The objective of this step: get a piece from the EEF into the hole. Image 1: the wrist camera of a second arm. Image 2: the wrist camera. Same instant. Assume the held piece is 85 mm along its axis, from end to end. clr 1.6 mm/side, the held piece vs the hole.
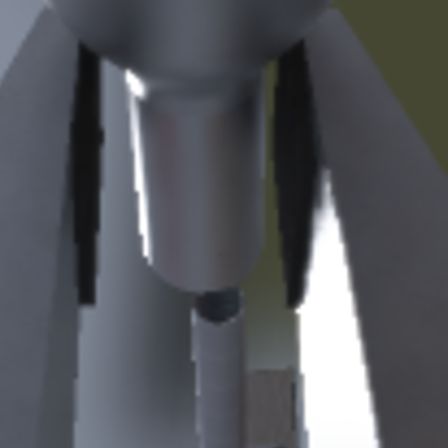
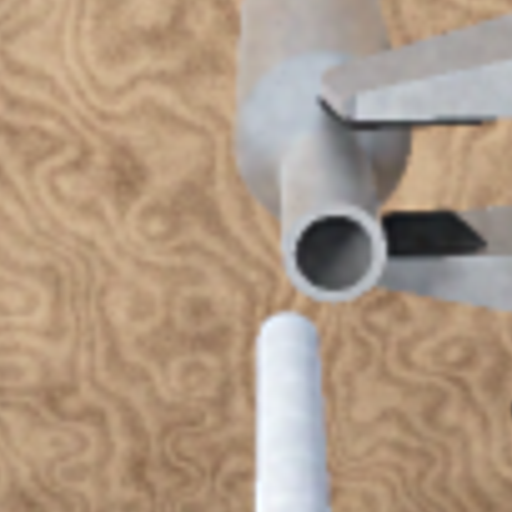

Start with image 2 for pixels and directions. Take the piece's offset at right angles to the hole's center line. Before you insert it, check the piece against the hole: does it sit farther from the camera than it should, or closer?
Farther
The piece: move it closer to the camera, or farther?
Closer
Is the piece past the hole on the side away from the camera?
Yes
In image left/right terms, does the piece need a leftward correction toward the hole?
No
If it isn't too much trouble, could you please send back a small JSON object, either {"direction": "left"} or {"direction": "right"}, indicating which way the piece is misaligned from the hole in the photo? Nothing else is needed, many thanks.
{"direction": "left"}
